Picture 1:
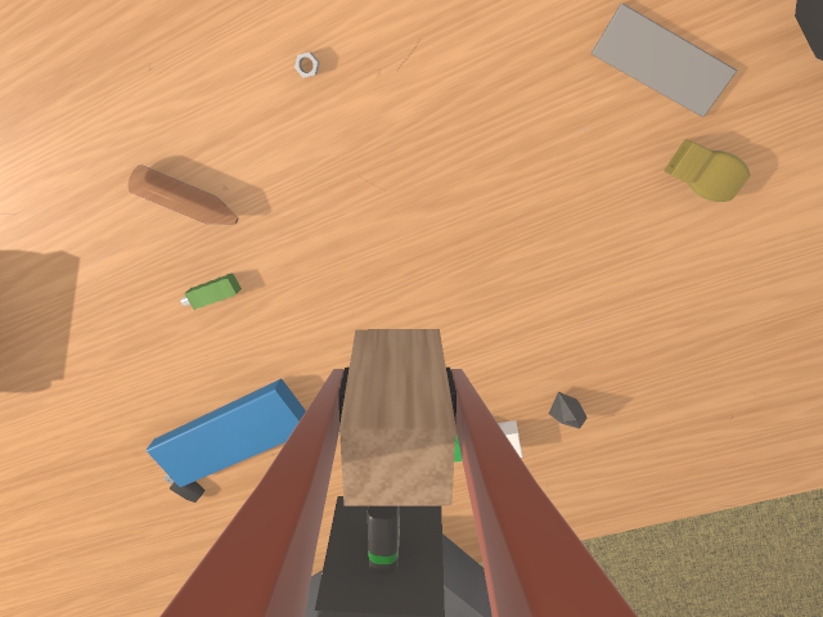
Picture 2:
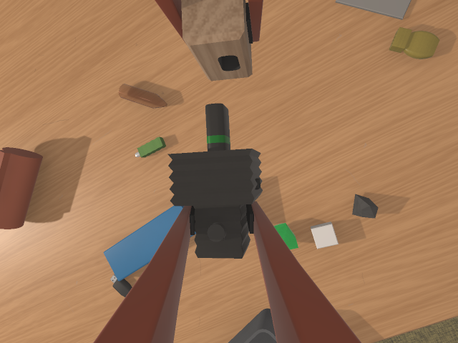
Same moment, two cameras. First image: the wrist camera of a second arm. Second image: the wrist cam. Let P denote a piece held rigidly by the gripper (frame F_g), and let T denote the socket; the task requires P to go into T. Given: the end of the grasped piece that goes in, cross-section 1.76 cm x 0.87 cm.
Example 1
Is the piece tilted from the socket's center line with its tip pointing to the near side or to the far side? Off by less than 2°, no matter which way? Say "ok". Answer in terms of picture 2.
near side
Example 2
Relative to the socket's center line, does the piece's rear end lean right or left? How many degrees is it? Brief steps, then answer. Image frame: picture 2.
Tip at (217, 107)
50 mm back along its center line: (222, 210)
If it were straight, that would be at (221, 210)
The difference has a component of 0.8 px right
At about 2.08 px/mm, that's 0.8 / 2.08 = 0.4 mm
Its rear end leans asin(0.4 / 50) = 0° that way
Answer: 0°
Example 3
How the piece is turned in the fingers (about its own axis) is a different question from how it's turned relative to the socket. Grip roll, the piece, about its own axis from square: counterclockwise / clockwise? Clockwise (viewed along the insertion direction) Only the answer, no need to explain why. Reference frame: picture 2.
counterclockwise
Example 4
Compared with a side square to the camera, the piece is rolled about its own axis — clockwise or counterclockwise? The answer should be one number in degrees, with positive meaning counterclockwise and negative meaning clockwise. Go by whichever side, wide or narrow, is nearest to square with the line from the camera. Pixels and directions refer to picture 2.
13
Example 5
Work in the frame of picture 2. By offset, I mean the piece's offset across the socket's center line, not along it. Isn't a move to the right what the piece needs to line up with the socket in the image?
Yes
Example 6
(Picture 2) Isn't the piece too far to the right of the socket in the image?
No
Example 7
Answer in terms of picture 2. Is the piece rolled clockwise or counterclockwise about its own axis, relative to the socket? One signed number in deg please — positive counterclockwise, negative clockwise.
3
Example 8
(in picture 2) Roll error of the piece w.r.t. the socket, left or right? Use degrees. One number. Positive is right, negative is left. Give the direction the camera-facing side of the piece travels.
-3
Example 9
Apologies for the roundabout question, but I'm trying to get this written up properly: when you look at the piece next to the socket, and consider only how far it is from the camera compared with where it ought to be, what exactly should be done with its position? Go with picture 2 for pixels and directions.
Move it closer to the camera
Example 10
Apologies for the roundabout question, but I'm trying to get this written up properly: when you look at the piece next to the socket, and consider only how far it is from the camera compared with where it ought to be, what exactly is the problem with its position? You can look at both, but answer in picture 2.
It's too far from the camera
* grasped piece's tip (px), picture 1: (383, 496)
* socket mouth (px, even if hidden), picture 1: (408, 444)
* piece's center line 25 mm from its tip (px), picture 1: (384, 554)
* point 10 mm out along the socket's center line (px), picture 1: (408, 473)
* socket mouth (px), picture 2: (229, 63)
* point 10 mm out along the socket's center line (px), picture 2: (230, 84)
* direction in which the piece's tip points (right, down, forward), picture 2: [-0.05, -1.00, 0.00]
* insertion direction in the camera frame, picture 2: [-0.04, -1.00, 0.04]
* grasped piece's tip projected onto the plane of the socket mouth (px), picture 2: (215, 66)
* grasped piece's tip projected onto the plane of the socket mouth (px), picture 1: (382, 440)
